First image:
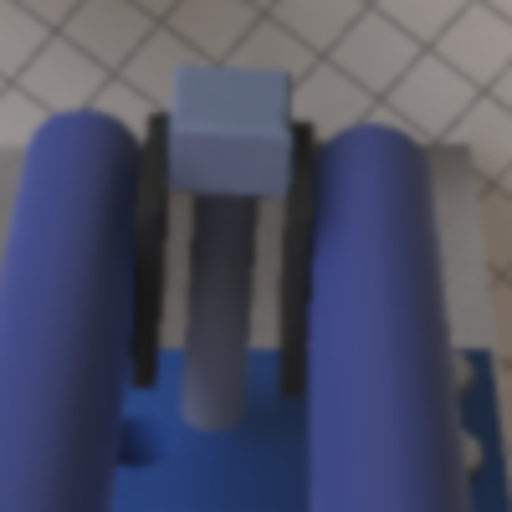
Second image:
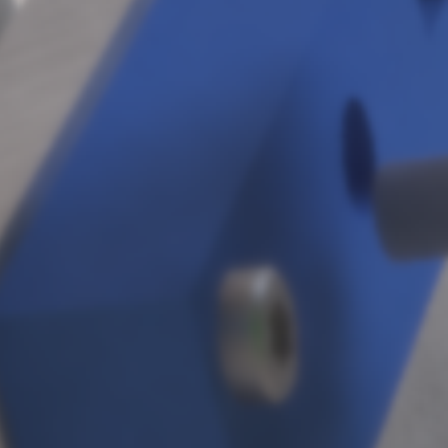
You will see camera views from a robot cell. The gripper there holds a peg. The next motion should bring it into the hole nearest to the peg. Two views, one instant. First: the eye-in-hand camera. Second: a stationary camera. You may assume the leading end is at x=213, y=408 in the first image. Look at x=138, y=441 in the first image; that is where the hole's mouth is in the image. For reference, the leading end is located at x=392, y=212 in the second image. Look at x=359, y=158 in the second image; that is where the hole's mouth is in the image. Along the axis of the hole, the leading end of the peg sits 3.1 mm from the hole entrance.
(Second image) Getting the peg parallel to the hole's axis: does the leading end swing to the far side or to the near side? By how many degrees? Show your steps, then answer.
If it were straight, the peg would be seen about 75° from end-on
It's seen about 69° from end-on
Its rear end leans 75 - 69 = 6° to the near side, so its leading end points to the far side
=> 6° to the near side

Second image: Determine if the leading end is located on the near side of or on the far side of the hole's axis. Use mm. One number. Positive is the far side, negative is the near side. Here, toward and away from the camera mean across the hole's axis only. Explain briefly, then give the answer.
The second image: leading end at x=392, y=212, hole at x=359, y=158
The first image: leading end at x=213, y=408, hole at x=138, y=441
Let g be the gap along the axis, d the offset away from the second image's camera, and s the offset downward in the second image
s ≈ 3.1 mm
In the second image it looks 1.4 mm out along the axis: 0.96 g + 0.27 d = 1.4
In the first image it looks 6.5 mm across the axis (right is positive): -0.84 d + 0.54 s = 6.5
Solving: g = 3.1 mm, d = -5.7 mm
=> -5.7
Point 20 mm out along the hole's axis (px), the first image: x=129, y=235
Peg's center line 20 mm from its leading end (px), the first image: x=225, y=210
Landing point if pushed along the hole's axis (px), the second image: x=335, y=218
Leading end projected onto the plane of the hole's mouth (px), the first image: x=214, y=439

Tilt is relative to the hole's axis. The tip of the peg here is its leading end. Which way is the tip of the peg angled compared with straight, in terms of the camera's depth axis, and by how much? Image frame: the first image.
Away from the camera, 4°

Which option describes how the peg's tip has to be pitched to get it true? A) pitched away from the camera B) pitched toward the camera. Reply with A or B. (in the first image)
B
